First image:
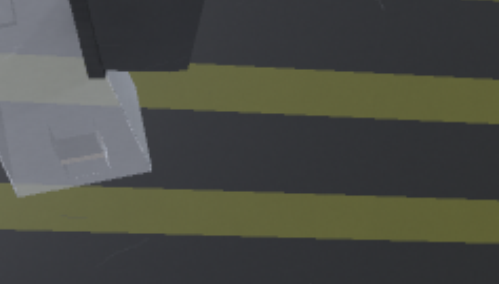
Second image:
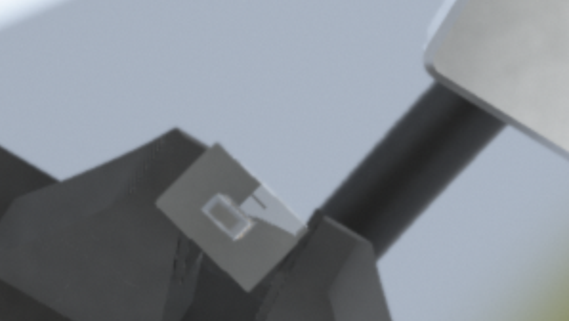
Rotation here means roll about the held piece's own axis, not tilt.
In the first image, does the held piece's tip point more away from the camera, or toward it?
away

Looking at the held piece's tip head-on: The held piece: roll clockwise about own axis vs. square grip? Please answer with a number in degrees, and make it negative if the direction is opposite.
13

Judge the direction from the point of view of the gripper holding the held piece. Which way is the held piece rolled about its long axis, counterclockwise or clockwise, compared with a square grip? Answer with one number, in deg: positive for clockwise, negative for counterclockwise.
-13

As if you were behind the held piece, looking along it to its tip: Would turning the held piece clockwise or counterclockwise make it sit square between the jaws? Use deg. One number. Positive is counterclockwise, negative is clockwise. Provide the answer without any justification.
-13
